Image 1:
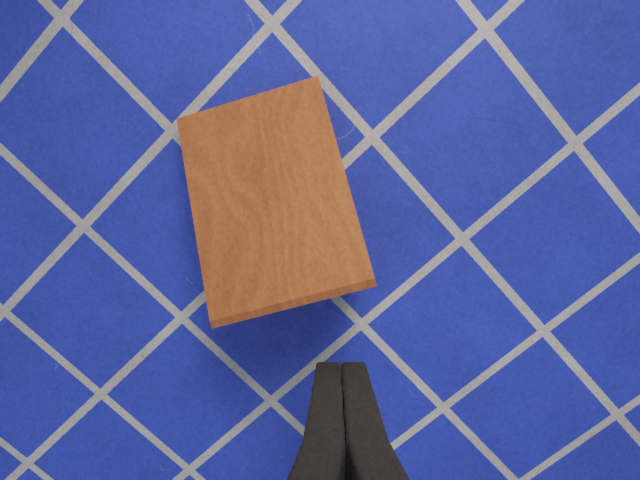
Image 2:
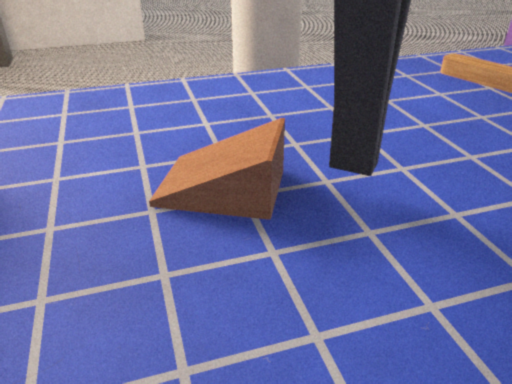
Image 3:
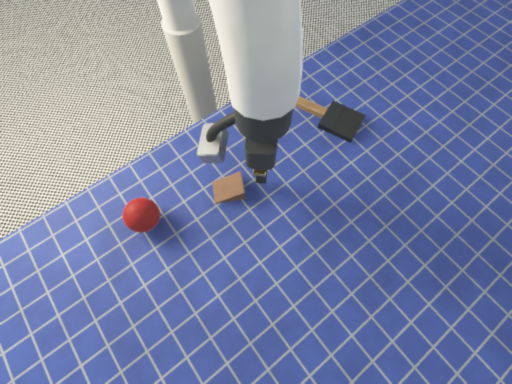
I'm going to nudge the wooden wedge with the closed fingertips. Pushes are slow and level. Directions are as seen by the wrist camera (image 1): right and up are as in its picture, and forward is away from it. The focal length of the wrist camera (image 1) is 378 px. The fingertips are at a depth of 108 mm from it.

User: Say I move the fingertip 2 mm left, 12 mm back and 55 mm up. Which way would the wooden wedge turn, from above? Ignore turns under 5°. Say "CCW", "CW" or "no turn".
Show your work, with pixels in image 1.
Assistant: The push goes from [340, 391] to [336, 193].
In image 1, it goes mostly up.
The center of mass is at [279, 218]. Projected to the push's height, it's at [275, 222].
The push's line passes right of the center of mass.
Pushing up, right of the center of mass, turns it counterclockwise.
Answer: CCW

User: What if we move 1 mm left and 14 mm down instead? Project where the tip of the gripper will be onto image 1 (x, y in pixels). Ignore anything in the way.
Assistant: [336, 440]
